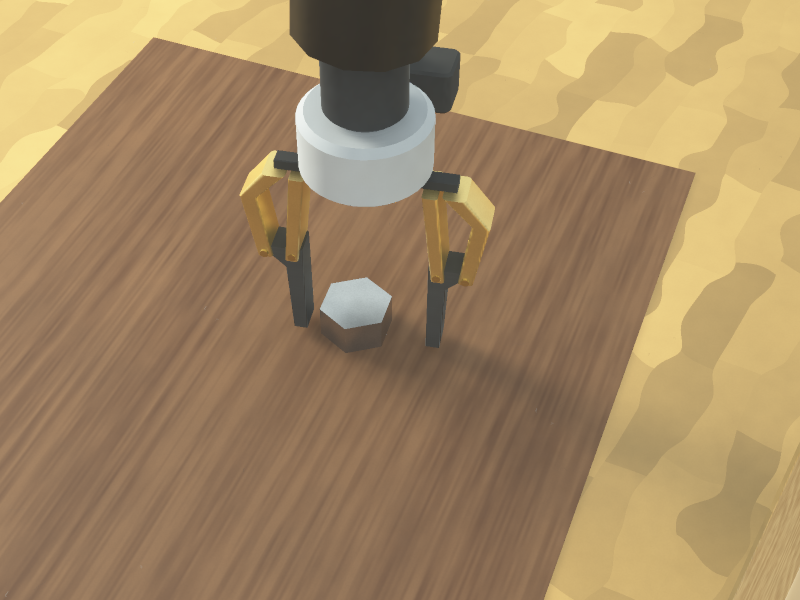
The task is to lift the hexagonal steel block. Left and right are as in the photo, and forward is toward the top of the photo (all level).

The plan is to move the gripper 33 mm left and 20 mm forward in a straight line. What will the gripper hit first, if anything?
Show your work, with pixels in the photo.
Path of the gripper's tip: (369, 326) to (312, 300)
Height above the table: 5 mm to 5 mm
After 25 mm, a finger hits the hexagonal steel block at (391, 314).
Answer: The hexagonal steel block
